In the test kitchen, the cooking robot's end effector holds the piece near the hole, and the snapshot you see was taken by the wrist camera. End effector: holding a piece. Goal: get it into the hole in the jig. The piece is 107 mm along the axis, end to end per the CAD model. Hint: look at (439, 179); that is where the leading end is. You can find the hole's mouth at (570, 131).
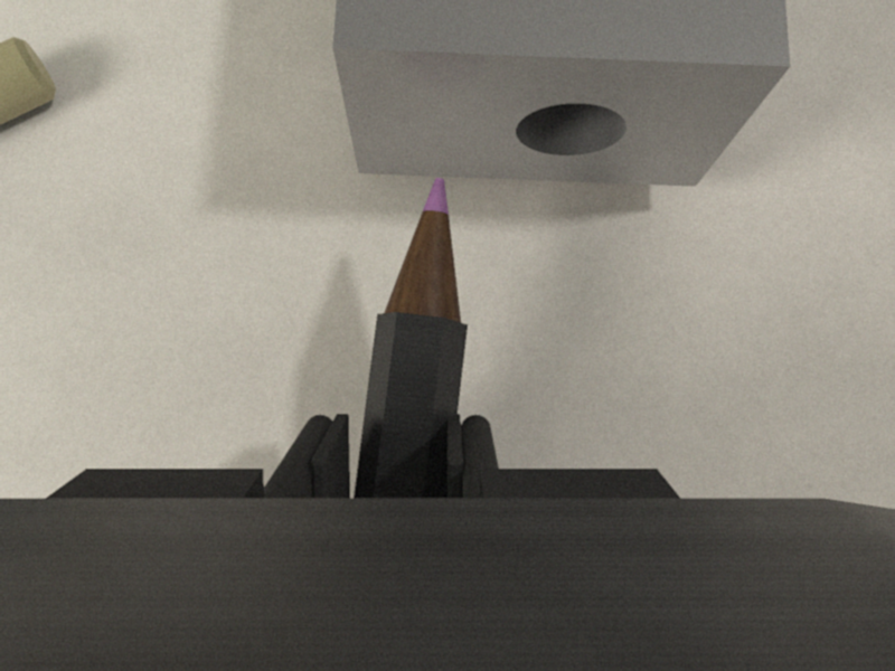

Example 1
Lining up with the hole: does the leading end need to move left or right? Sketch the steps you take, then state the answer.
Leading end at (439, 179), hole at (570, 131)
Gap along the axis ≈ 7.3 mm
Pushed straight in, it lands at (441, 124)
Its miss has a component of 128.9 px left
Scale that way ≈ 8.09 px/mm
Offset = 128.9 / 8.09 = 15.9 mm
=> Right

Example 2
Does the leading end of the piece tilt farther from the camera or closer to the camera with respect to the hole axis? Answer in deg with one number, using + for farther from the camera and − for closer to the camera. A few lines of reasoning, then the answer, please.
If it were straight, the piece would be seen about 66° from end-on
It's seen about 74° from end-on
Its rear end leans 74 - 66 = 8° farther from the camera, so its leading end points closer to the camera
=> -8

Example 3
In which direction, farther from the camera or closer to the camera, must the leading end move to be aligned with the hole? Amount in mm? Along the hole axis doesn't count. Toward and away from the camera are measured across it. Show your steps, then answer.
Leading end at (439, 179), hole at (570, 131)
Gap along the axis ≈ 7.3 mm
Pushed straight in, it lands at (441, 124)
Its miss has a component of 6.4 px closer to the camera
Scale that way ≈ 3.88 px/mm
Offset = 6.4 / 3.88 = 1.6 mm
=> Farther, 1.6 mm

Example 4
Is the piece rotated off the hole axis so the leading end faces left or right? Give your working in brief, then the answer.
Leading end at (439, 179)
30 mm back along its center line: (409, 425)
If it were straight, that would be at (430, 425)
The difference has a component of 24.8 px left
At about 8.61 px/mm, that's 24.8 / 8.61 = 2.9 mm
Its rear end leans asin(2.9 / 30) = 6° that way, so its leading end points right
=> Right
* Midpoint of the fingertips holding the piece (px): (399, 507)
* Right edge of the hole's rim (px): (625, 131)
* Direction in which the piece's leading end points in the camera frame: [0.12, -0.99, 0.09]
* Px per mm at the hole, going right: 8.1
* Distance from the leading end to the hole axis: 16.0 mm
